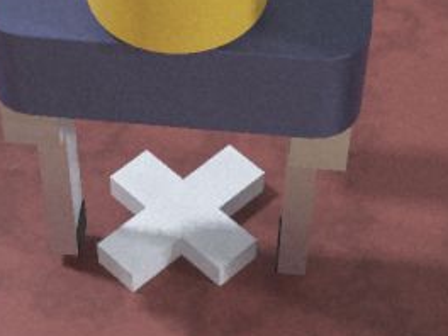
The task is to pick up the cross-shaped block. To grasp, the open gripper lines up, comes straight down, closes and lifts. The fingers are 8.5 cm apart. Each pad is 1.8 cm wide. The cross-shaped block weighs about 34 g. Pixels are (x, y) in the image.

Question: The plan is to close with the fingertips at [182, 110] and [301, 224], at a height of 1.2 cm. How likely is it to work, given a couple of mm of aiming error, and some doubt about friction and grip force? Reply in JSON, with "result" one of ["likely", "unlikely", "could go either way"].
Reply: {"result": "could go either way"}
